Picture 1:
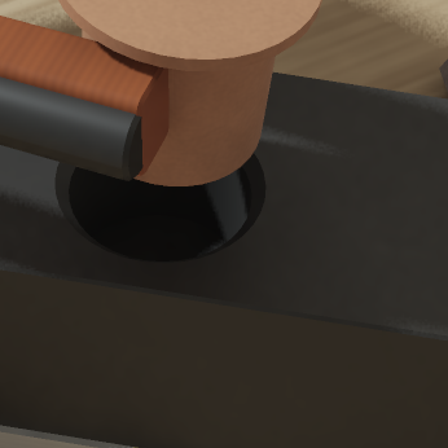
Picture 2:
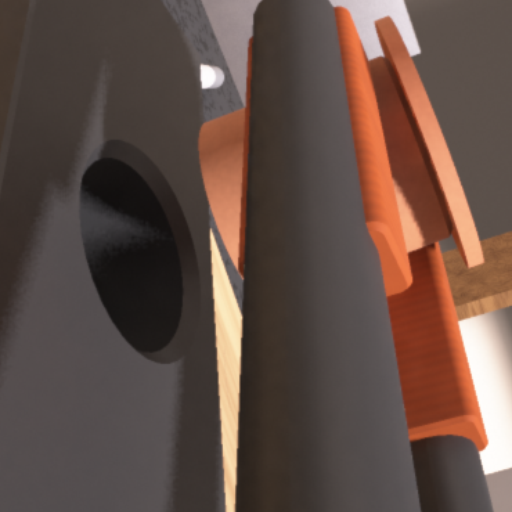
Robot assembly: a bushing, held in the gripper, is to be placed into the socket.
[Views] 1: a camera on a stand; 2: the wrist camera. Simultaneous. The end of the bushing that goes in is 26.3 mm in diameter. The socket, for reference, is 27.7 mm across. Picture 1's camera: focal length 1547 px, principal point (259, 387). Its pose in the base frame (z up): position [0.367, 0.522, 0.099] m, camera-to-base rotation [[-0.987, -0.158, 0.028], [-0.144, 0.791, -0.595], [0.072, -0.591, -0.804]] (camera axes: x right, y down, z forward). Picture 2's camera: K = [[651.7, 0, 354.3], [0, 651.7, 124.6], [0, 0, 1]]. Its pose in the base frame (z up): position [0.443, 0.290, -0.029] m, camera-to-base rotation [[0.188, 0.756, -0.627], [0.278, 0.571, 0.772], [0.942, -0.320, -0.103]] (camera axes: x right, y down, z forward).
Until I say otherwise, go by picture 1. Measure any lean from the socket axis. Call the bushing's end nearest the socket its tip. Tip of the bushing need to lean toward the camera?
Yes

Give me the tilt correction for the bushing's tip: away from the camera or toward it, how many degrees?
Toward the camera, 2°

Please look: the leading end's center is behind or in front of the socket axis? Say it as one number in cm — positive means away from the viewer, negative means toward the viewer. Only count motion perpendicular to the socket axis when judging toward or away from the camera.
-0.04

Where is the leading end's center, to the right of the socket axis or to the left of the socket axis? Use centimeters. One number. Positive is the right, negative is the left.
+0.11
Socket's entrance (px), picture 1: (160, 183)
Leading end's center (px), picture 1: (170, 117)
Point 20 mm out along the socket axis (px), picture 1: (163, 83)
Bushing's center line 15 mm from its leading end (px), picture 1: (179, 39)
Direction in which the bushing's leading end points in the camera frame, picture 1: [-0.13, 0.56, 0.82]
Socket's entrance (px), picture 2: (148, 247)
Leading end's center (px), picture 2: (241, 210)
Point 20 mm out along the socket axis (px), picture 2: (281, 203)
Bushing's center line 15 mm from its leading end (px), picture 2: (342, 172)
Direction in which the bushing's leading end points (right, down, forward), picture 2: [-0.93, 0.35, 0.05]
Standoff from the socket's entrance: 1.40 cm
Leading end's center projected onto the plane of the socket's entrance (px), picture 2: (149, 240)
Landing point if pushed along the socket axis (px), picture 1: (168, 185)

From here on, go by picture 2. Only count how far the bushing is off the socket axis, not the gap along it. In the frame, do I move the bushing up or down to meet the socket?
down
